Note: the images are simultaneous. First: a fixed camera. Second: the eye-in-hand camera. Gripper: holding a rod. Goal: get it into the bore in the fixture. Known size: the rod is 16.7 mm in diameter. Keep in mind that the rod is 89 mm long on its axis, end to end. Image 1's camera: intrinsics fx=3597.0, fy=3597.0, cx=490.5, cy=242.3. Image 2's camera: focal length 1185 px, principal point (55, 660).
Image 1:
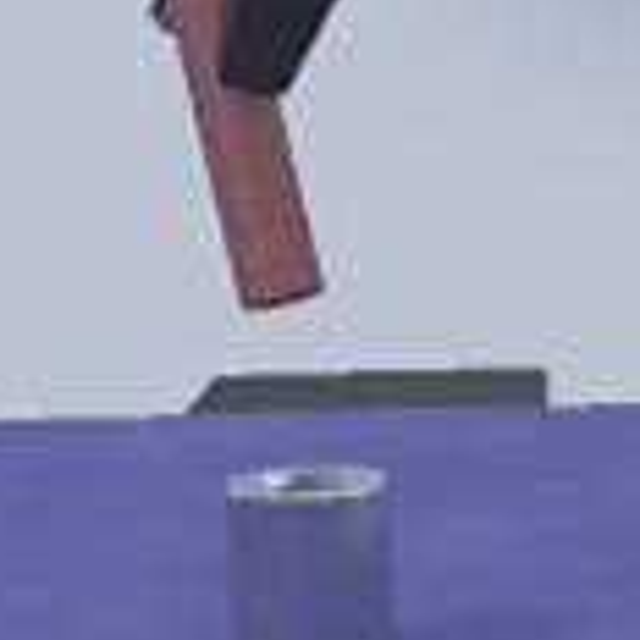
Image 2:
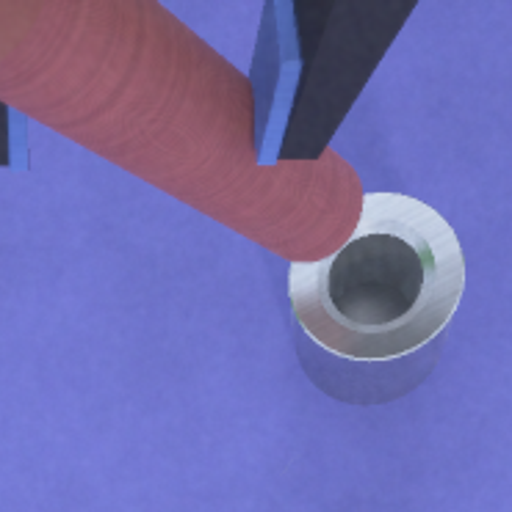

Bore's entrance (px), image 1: (306, 481)
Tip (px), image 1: (283, 301)
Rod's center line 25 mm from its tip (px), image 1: (252, 174)
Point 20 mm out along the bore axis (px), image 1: (301, 375)
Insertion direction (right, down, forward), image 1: [0.04, 0.99, 0.13]
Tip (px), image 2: (310, 208)
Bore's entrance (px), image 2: (375, 275)
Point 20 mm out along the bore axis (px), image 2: (379, 235)
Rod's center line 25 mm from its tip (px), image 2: (248, 164)
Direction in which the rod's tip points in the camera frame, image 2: [0.53, -0.08, 0.84]
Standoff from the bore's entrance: 32.6 mm
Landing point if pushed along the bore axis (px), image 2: (314, 276)
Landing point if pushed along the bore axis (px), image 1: (291, 471)
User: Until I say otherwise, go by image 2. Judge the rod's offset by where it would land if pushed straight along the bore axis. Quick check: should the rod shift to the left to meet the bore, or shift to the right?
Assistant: It should shift to the right.
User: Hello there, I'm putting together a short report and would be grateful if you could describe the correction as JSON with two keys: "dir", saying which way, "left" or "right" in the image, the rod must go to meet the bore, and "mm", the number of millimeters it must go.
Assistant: {"dir": "right", "mm": 10.8}
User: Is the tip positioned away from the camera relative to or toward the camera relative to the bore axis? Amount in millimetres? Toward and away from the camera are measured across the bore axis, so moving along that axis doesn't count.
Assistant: 0.3 mm away
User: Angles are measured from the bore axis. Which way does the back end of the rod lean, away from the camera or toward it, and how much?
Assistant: Toward the camera, 6 degrees.
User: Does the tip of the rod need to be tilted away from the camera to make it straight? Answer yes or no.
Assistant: no
